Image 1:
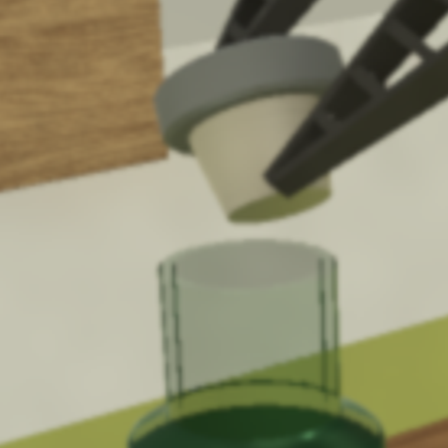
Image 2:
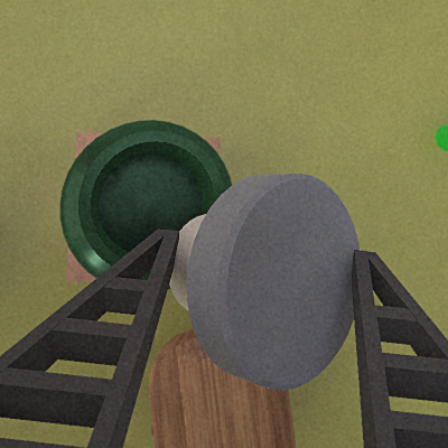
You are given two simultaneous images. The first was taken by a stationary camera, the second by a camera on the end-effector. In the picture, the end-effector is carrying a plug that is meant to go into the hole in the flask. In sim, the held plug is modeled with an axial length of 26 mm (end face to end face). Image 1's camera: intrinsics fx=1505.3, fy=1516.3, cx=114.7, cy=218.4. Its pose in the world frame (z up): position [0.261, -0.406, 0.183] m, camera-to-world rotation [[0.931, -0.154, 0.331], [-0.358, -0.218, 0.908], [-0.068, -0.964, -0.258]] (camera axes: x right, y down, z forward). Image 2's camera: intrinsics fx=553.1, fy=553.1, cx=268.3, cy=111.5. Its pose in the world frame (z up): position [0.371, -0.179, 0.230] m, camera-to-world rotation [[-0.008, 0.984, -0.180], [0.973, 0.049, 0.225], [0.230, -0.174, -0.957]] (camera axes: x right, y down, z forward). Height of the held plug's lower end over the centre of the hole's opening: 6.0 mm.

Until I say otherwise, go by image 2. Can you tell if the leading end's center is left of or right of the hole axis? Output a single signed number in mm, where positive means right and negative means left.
11.2
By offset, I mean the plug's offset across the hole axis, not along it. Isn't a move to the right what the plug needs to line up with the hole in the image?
No
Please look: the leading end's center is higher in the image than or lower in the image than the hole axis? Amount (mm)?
12.5 mm lower
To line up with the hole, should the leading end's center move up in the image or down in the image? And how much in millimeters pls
12.5 mm up
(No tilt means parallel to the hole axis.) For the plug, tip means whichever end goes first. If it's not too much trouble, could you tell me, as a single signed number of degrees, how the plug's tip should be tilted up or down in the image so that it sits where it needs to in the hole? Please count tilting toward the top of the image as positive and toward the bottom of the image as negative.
-2°
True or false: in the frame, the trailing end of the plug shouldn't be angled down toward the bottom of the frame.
True
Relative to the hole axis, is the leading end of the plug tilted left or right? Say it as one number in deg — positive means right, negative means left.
-31
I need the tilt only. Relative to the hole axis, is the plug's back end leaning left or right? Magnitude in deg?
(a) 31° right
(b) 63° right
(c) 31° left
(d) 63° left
a
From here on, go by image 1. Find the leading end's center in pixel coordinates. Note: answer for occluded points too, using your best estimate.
(279,206)
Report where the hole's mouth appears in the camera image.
(246,264)
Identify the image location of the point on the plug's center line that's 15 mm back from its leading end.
(260,130)
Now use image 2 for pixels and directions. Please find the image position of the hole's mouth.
(154,201)
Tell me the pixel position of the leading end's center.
(207,262)
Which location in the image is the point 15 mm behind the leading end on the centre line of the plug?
(257,270)
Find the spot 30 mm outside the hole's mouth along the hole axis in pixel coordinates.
(159,198)
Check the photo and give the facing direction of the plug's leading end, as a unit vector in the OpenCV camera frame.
[-0.70, 0.09, 0.71]
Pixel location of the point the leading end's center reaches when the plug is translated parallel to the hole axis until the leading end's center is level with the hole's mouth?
(204,260)
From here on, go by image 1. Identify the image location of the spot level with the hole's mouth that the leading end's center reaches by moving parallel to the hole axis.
(280,238)
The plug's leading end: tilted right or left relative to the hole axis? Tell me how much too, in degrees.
11° right
